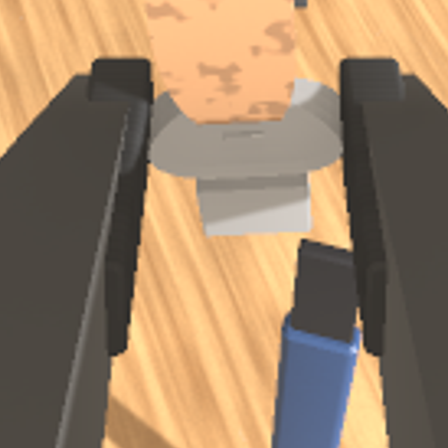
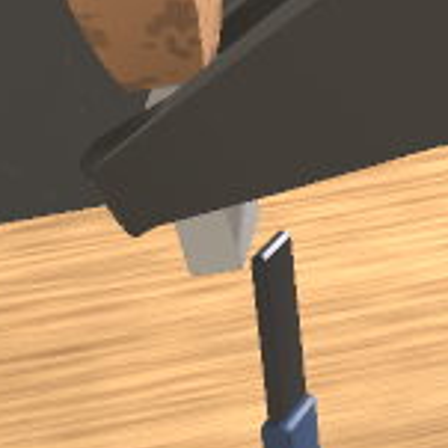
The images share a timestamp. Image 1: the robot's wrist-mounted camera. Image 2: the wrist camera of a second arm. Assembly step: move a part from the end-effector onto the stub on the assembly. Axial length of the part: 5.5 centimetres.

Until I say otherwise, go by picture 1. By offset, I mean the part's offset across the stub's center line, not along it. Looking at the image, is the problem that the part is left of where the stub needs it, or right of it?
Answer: It's left of it.
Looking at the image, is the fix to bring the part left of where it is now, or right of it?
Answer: The fix is to bring it right.
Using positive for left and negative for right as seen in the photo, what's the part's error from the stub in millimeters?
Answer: +9.2 mm
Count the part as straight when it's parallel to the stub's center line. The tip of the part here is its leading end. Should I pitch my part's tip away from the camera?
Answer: Yes.
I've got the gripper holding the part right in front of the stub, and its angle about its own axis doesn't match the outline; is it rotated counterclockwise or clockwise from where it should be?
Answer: It's rotated 14° counterclockwise from where it should be.
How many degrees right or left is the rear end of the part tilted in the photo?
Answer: 7° left.
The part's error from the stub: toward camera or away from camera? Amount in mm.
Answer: Away from camera, 2.0 mm.
